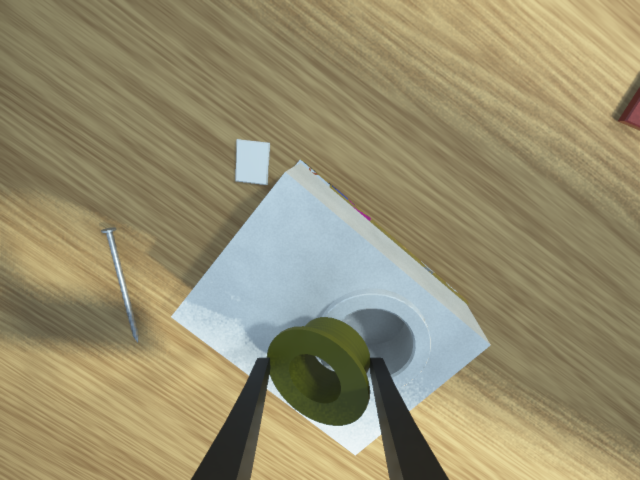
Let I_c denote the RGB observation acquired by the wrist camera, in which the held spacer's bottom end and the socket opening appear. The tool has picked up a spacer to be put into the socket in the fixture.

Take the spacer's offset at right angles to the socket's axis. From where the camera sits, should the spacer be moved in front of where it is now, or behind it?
behind
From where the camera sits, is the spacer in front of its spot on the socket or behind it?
in front
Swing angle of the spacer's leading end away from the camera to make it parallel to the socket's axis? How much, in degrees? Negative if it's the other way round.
5
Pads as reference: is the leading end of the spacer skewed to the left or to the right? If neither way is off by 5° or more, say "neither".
Right
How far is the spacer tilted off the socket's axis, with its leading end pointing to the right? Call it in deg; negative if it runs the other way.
20
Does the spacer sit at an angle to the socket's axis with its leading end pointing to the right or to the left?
Right
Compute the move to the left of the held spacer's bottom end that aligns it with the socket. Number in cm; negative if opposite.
-1.51
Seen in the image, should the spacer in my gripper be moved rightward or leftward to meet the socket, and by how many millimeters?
Rightward, 15.1 mm
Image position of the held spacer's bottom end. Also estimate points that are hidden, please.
(334, 350)
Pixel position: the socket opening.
(372, 345)
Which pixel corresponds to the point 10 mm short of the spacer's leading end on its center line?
(323, 366)
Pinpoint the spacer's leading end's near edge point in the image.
(333, 318)
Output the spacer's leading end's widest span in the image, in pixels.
78
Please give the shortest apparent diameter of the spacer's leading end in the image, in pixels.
55
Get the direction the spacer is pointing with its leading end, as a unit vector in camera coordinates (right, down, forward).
[0.45, -0.34, 0.83]
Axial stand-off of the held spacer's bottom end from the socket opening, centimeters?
0.70 cm
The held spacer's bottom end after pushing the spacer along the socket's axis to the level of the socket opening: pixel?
(335, 340)
